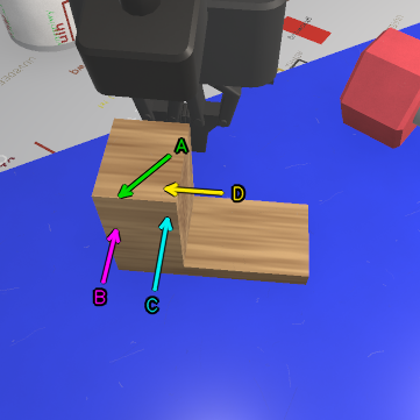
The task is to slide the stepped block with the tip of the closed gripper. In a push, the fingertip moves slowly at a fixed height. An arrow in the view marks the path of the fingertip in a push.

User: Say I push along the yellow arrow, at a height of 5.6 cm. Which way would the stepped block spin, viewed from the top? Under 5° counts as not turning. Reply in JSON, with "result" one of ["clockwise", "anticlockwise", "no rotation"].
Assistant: {"result": "clockwise"}

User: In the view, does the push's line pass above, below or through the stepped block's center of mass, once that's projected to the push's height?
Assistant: Below it

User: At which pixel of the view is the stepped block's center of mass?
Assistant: (173, 210)

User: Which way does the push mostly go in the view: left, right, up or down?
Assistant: left

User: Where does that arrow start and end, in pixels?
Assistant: From (221, 193) to (166, 188)
